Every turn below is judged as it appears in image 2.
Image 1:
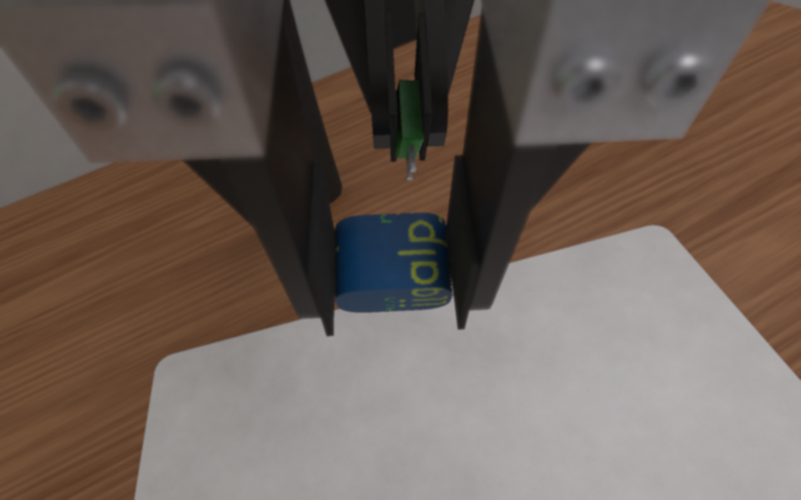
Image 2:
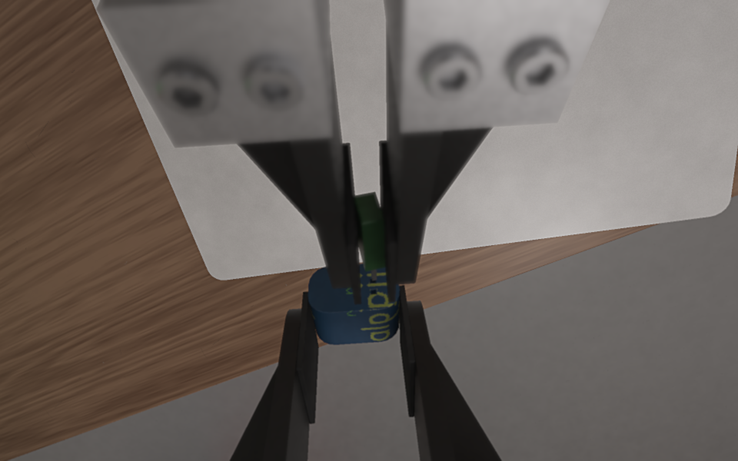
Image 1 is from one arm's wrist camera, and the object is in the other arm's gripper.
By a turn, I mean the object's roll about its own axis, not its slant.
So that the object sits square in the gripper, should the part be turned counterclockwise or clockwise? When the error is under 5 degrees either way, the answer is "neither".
Clockwise
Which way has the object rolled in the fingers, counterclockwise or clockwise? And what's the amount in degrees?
10 degrees counterclockwise
